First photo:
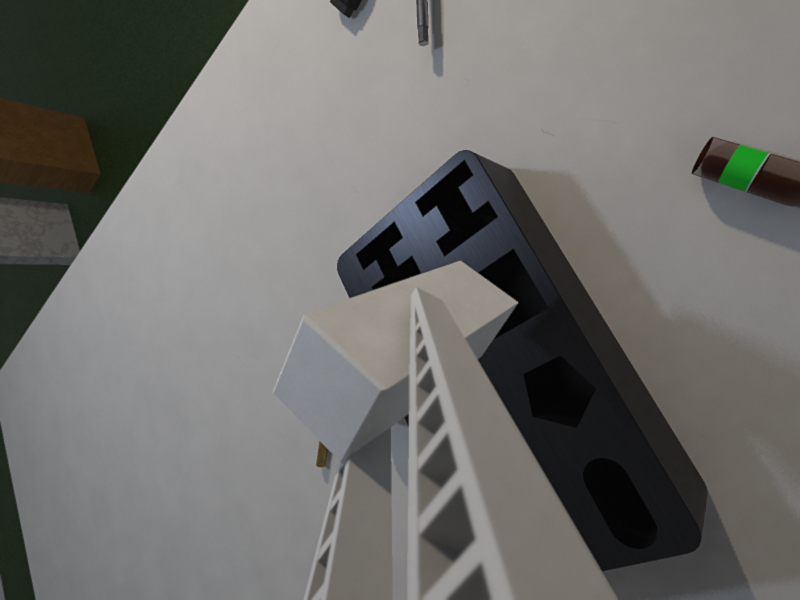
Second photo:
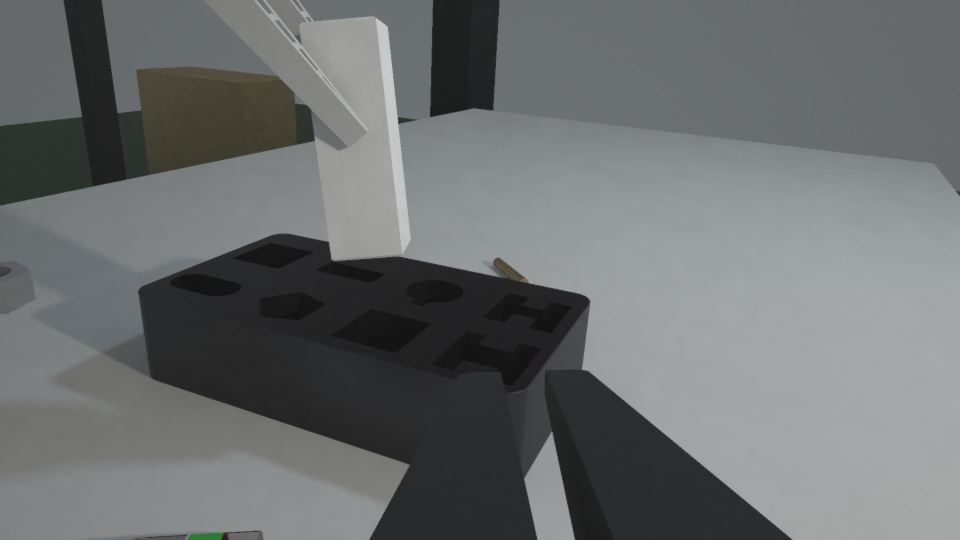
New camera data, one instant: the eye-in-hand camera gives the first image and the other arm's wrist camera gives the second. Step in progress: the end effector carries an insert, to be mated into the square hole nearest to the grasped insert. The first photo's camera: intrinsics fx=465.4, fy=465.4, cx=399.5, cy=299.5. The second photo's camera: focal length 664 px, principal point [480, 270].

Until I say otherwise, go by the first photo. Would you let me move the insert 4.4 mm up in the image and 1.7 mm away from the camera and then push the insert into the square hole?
Not yet. Swing the insert's rear end 10° up in the image, pivoting on its tip. Twist it 23° clockwise, as seen from its rear end. Then make that move, and push it straight in.
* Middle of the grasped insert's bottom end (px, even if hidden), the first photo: [472, 308]
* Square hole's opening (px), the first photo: [502, 295]
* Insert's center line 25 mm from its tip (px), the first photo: [445, 323]
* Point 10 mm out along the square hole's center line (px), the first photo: [494, 296]
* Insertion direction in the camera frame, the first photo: [0.59, -0.05, 0.81]
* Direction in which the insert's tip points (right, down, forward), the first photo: [0.54, -0.22, 0.81]
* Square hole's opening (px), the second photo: [382, 329]
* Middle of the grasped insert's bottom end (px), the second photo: [373, 251]
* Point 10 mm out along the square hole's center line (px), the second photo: [382, 309]
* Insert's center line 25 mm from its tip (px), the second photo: [366, 195]
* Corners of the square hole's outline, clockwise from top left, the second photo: [329, 335], [370, 308], [431, 323], [395, 353]
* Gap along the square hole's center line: 37.1 mm
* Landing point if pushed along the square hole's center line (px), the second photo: [373, 327]
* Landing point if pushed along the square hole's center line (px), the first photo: [506, 303]
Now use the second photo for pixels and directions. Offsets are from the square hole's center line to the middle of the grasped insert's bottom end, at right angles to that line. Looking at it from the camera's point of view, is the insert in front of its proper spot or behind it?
behind
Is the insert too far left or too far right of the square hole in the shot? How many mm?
Left, 3.9 mm
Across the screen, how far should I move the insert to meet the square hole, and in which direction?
3.9 mm to the right
